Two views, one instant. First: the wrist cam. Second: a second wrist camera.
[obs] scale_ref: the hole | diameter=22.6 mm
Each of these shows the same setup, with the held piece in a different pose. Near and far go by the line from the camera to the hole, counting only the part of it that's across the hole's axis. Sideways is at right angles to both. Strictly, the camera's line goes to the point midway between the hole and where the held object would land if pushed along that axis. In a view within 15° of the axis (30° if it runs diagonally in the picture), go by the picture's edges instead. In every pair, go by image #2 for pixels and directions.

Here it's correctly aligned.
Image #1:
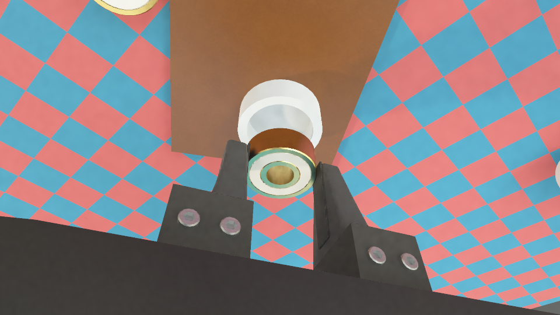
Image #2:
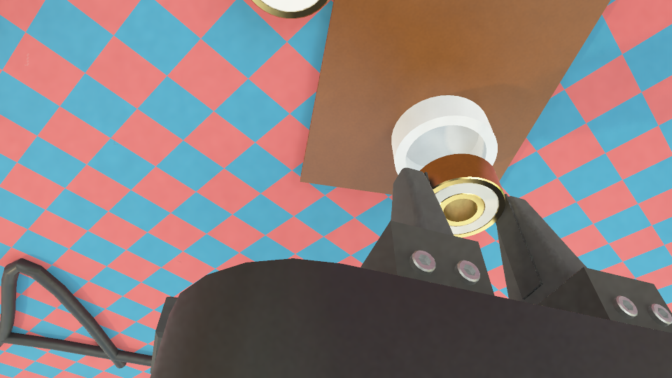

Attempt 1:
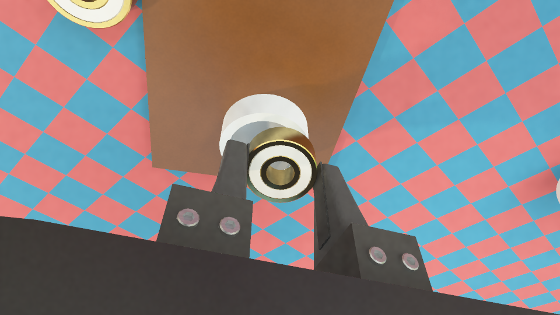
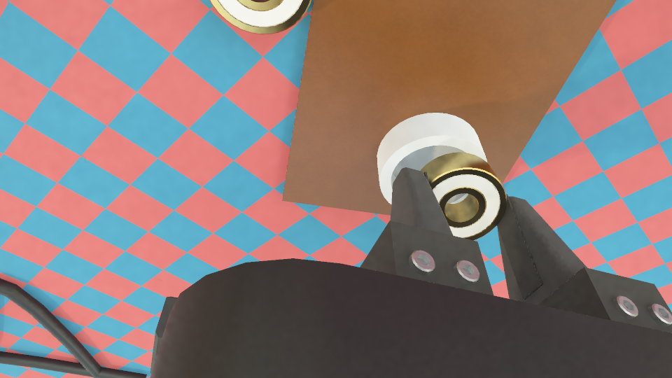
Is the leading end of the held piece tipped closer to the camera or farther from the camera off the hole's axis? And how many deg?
Farther, 14°
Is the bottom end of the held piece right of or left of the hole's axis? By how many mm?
Right, 4.3 mm
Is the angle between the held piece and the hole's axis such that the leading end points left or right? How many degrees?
Left, 4°

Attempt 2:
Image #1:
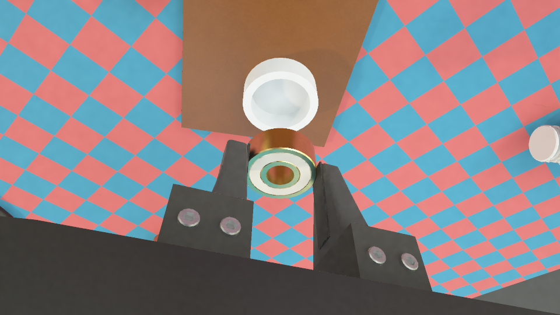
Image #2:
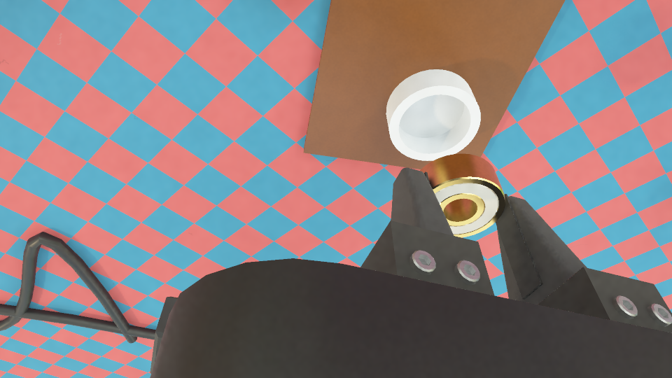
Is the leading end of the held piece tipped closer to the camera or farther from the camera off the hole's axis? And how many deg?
0°
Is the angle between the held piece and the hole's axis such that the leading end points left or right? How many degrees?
Right, 1°
